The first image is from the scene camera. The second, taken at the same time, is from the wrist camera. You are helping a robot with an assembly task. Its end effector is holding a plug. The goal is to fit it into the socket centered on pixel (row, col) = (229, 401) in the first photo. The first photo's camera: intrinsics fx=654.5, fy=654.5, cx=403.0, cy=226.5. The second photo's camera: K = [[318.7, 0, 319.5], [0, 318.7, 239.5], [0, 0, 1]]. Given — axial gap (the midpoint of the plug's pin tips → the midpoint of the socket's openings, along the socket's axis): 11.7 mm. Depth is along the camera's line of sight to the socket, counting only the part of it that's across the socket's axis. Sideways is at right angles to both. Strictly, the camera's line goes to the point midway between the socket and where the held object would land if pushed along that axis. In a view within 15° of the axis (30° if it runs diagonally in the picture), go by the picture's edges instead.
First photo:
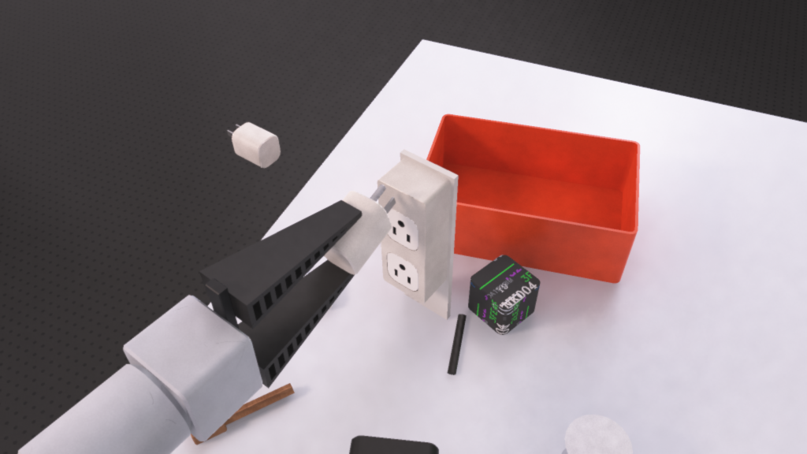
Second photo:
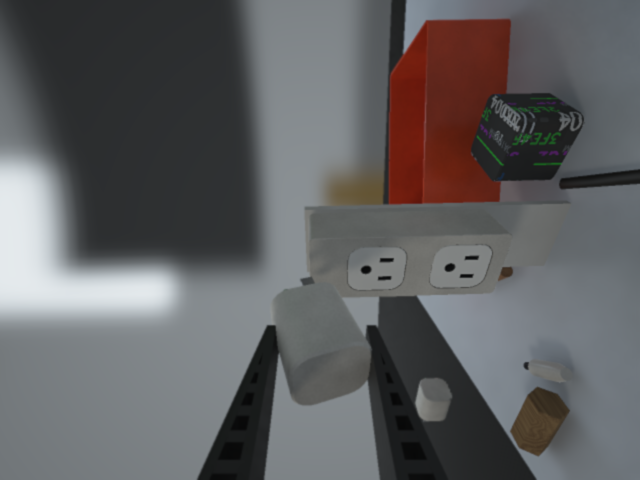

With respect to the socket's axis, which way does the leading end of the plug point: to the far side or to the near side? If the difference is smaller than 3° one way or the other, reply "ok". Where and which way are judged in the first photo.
near side

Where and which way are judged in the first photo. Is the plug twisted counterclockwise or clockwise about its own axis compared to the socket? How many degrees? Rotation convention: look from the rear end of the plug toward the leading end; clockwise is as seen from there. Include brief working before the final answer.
Across its leading end, its midline runs from x=376, y=186 to x=393, y=195
Matched to the socket, that would run from x=376, y=187 to x=393, y=195
So it's rolled about 1° clockwise
So: 1° clockwise

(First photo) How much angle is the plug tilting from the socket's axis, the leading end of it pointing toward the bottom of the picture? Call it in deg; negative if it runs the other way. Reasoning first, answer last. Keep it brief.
Leading end at x=385, y=191
50 mm back along its center line: x=340, y=249
If it were straight, that would be at x=334, y=235
The difference has a component of 13.9 px toward the bottom of the picture
At about 1.6 px/mm, that's 13.9 / 1.6 = 8.7 mm
Its rear end leans asin(8.7 / 50) = 10° that way, so its leading end points toward the top of the picture
So: -10

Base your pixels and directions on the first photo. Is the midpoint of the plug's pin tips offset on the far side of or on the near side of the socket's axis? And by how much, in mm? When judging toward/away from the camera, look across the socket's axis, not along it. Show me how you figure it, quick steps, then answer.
The first photo: leading end at x=385, y=191, socket at x=401, y=229
The second photo: leading end at x=296, y=289, socket at x=376, y=269
Let g be the gap along the axis, d the offset away from the first photo's camera, and s the offset downward in the first photo
s ≈ -26.8 mm
In the first photo it looks -9.7 mm out along the axis: 0.85 g + 0.53 d + 0.02 s = -9.7
In the second photo it looks -43.5 mm across the axis (right is positive): 0.64 d + 0.77 s = -43.5
Solving: g = 11.5 mm, d = -35.7 mm
So: 35.7 mm to the near side
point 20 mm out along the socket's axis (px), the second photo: x=383, y=293
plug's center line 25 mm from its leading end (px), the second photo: x=310, y=322
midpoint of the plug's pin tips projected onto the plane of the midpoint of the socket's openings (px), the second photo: x=297, y=276
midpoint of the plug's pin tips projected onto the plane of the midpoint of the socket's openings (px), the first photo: x=396, y=181
